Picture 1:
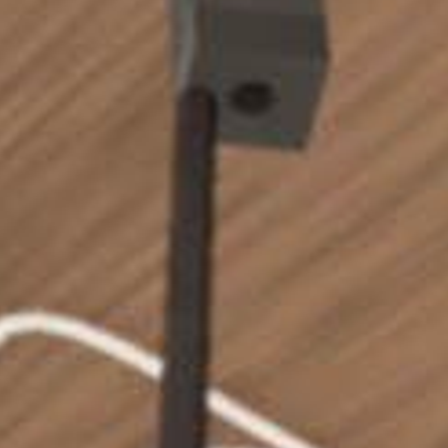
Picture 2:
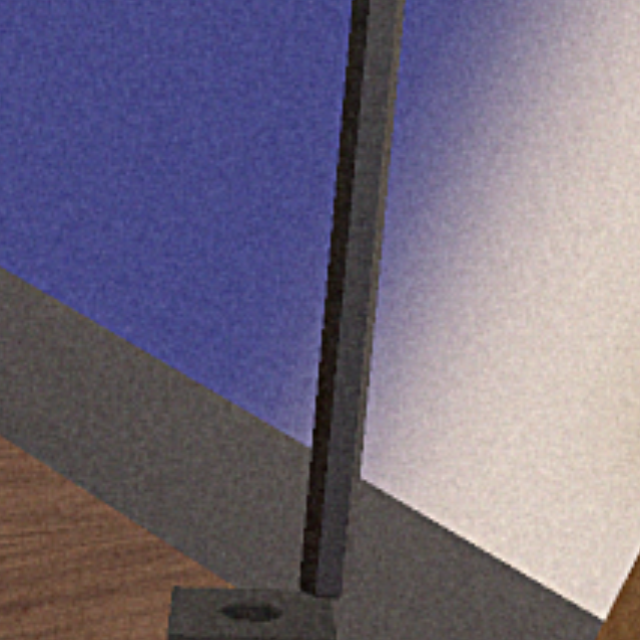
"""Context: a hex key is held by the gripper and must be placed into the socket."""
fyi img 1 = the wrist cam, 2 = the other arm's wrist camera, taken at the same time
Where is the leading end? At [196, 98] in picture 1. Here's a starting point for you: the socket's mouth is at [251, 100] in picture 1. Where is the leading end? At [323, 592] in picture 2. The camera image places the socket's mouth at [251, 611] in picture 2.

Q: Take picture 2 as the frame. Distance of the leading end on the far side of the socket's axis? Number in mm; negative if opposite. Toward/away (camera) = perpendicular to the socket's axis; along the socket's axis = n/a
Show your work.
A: Picture 2: leading end at [323, 592], socket at [251, 611]
Picture 1: leading end at [196, 98], socket at [251, 100]
Let g be the gap along the axis, d the offset away from picture 2's camera, and s the offset to the right in picture 2
s ≈ 4.4 mm
In picture 2 it looks 1.3 mm out along the axis: 0.95 g + 0.3 d - 0.01 s = 1.3
In picture 1 it looks -0.5 mm out along the axis: 0.68 g + 0.7 d - 0.2 s = -0.5
Solving: g = 1.8 mm, d = -1.2 mm
Answer: -1.2
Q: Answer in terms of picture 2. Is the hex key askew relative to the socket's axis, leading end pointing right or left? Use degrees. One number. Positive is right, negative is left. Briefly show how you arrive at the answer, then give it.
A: Leading end at [323, 592]
30 mm back along its center line: [369, 101]
If it were straight, that would be at [335, 100]
The difference has a component of 33.8 px right
At about 16.9 px/mm, that's 33.8 / 16.9 = 2.0 mm
Its tail end leans asin(2.0 / 30) = 4° that way, so its leading end points left
Answer: -4
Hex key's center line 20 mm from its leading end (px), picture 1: [188, 297]
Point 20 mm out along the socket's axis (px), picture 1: [267, 301]
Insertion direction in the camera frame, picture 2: [-0.01, 0.99, 0.10]
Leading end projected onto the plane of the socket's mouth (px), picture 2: [323, 620]
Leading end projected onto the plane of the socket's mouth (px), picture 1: [195, 81]
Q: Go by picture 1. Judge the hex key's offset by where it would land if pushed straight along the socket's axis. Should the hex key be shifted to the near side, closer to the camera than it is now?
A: No
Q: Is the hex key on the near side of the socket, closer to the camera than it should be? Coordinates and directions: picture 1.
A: Yes
